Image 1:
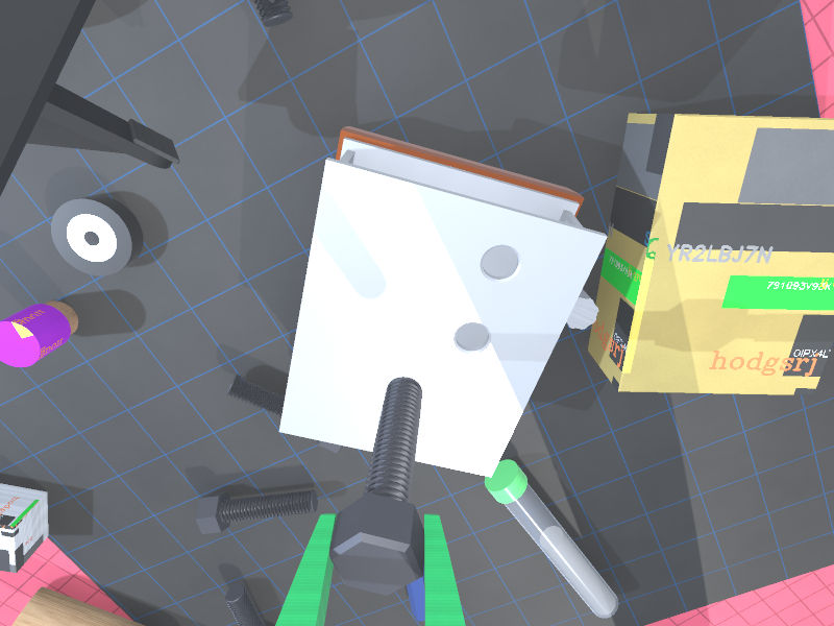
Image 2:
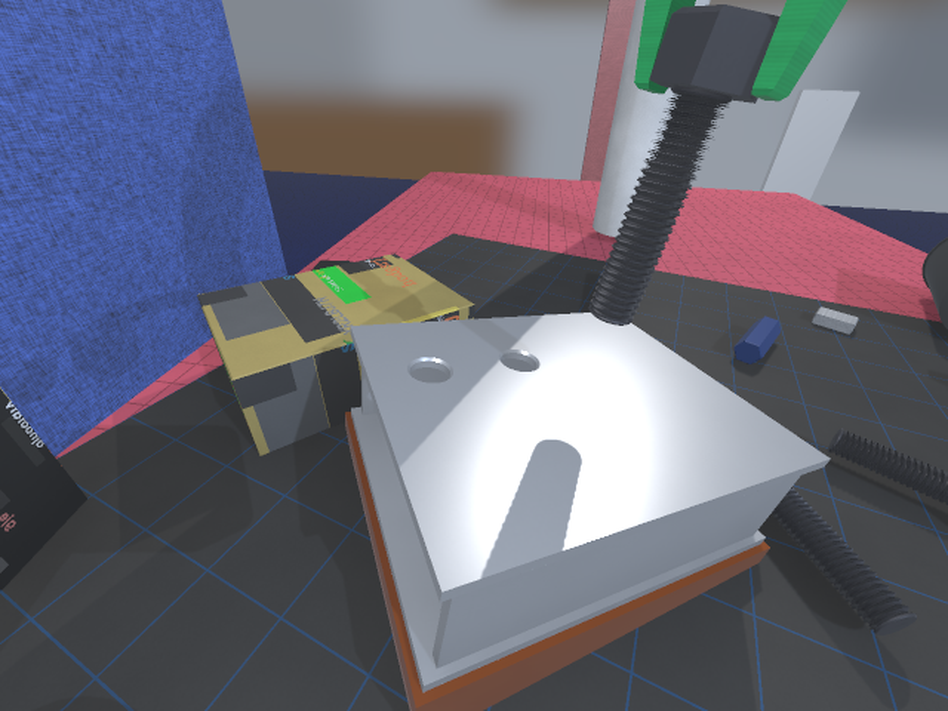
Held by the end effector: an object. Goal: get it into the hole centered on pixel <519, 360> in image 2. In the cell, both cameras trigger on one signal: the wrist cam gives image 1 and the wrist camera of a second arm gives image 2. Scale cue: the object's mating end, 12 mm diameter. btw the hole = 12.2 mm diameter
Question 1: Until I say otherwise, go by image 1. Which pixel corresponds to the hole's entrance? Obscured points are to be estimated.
[472, 338]
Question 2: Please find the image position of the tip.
[404, 390]
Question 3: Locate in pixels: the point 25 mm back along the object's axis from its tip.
[395, 446]
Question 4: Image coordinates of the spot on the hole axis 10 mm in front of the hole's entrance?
[474, 353]
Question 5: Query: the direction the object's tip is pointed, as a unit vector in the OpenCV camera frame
[0.08, -0.49, 0.87]
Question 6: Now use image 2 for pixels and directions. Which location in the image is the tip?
[609, 315]
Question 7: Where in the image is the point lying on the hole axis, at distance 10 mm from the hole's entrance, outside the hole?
[525, 333]
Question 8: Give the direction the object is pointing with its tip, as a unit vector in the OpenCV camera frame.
[-0.18, 0.82, 0.55]
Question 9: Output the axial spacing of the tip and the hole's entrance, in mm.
27.1
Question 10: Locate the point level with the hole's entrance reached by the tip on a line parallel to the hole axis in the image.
[581, 396]
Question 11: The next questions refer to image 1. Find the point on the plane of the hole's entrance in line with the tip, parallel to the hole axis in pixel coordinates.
[408, 345]
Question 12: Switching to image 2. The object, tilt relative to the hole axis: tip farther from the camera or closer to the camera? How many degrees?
2° farther
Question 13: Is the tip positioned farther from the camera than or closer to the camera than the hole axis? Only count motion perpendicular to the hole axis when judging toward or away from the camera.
Closer
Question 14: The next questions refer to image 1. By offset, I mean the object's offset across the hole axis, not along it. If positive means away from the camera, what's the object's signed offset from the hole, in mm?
+2.2 mm
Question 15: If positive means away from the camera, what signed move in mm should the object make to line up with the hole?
-2.2 mm
